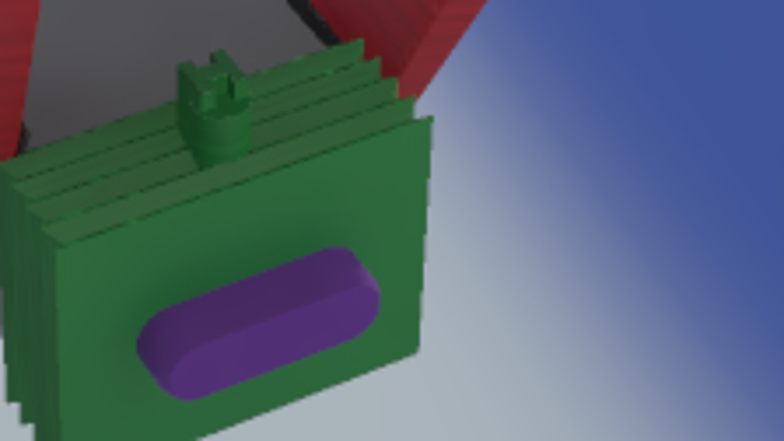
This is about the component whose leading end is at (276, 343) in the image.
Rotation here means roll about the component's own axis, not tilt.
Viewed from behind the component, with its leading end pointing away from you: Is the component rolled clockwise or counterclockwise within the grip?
Clockwise
